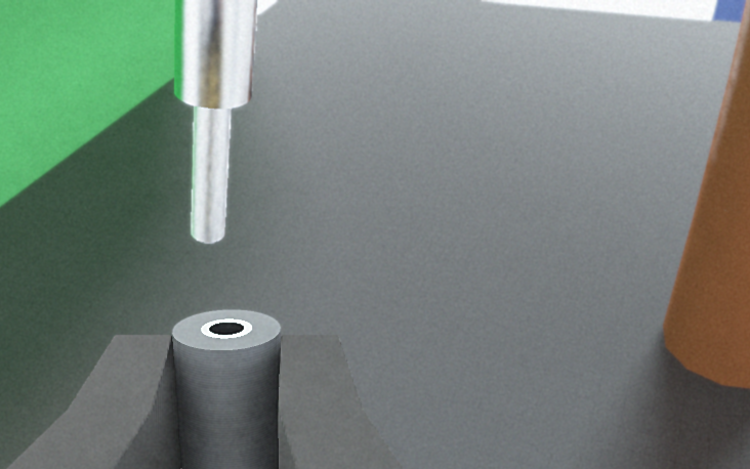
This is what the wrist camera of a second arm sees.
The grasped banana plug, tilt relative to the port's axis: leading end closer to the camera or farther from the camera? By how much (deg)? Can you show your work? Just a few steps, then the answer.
If it were straight, the grasped banana plug would be seen about 74° from end-on
It's seen about 58° from end-on
Its back end leans 74 - 58 = 16° closer to the camera, so its leading end points farther from the camera
Answer: Farther, 16 degrees

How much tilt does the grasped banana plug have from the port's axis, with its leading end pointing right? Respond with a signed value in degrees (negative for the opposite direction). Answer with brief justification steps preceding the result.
Leading end at (207, 237)
20 mm back along its center line: (213, 74)
If it were straight, that would be at (199, 62)
The difference has a component of 14.2 px right
At about 9.38 px/mm, that's 14.2 / 9.38 = 1.5 mm
Its back end leans asin(1.5 / 20) = 4° that way, so its leading end points left
Answer: -4

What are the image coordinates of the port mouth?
(226, 328)

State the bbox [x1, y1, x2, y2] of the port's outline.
[208, 322, 244, 335]

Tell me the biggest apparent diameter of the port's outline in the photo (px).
35 px

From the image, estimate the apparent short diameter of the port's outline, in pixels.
13 px

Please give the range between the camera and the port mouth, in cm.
10.0 cm

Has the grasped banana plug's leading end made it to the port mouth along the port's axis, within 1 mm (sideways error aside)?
No

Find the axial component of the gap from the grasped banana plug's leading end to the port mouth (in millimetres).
11.6 mm

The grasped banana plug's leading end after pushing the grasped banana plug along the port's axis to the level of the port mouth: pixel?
(212, 327)
